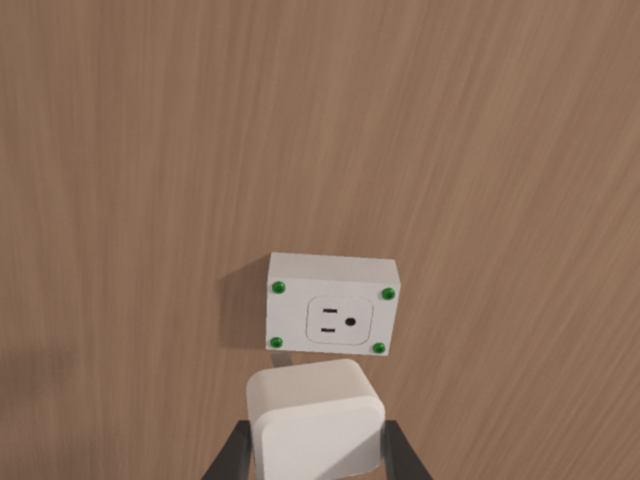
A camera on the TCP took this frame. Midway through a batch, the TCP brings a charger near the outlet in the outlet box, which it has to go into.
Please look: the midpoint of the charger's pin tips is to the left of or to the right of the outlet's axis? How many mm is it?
left, 18 mm

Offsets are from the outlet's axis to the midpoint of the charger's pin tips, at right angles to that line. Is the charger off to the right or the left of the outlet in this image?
The left

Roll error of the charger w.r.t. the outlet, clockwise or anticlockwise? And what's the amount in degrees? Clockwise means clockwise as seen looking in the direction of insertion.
anticlockwise, 4.2°

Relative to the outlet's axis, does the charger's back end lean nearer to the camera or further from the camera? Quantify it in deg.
nearer, 15.2°

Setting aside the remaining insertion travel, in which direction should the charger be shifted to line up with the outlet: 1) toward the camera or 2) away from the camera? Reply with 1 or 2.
2

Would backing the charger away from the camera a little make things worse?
No

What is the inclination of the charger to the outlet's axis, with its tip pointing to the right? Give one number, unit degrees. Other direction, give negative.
-12.5

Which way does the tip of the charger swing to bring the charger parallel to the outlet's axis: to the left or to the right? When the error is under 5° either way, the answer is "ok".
right
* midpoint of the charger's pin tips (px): [294, 369]
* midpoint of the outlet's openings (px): [339, 321]
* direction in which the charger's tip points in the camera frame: [-0.22, -0.24, 0.95]
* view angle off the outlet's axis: 38.6°
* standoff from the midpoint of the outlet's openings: 74 mm
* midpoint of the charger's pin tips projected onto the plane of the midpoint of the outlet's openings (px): [301, 257]
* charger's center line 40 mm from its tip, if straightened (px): [289, 472]
